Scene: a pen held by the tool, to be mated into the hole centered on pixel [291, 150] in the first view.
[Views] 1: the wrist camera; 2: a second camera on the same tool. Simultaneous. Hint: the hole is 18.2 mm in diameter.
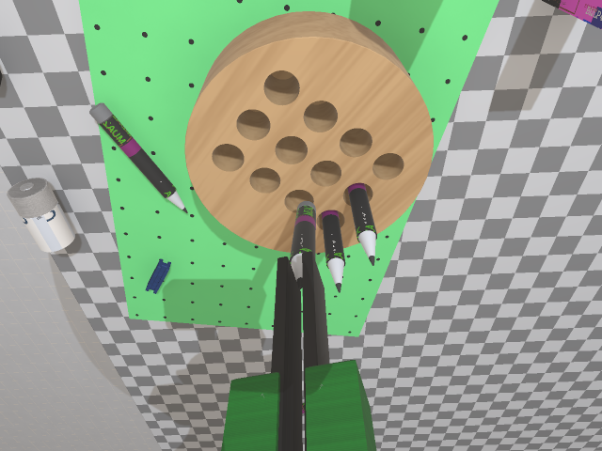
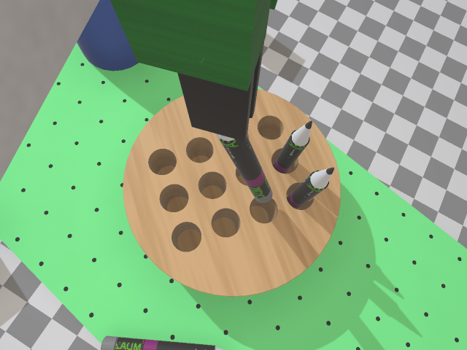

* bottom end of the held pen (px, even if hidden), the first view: [306, 209]
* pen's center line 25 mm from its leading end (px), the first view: [305, 223]
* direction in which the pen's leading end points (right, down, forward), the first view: [0.04, -0.33, 0.94]
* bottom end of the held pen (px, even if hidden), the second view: [263, 195]
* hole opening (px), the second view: [212, 185]
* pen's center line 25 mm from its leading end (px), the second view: [255, 178]
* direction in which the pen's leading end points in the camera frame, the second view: [0.27, 0.41, 0.87]
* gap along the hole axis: 13.9 mm
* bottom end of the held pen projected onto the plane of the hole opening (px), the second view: [260, 199]
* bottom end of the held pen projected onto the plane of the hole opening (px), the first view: [305, 195]
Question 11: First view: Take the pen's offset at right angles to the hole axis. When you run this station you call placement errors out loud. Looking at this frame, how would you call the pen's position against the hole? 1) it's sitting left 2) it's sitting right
2
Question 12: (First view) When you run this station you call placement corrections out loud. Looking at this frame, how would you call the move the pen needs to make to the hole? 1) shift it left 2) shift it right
1
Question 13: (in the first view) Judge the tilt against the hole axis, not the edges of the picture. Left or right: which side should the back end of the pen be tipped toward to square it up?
Right
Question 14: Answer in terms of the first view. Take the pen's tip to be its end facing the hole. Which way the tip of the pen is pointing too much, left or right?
It points too much to the right.
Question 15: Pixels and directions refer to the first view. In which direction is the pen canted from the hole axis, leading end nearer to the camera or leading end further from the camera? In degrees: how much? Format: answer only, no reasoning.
20° further
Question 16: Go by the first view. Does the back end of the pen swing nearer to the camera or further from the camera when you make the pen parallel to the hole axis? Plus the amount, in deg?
20° further
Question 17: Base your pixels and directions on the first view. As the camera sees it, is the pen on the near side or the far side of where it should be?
the far side
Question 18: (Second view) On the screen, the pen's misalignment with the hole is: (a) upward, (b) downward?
(b) downward
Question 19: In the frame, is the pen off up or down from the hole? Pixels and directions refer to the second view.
down
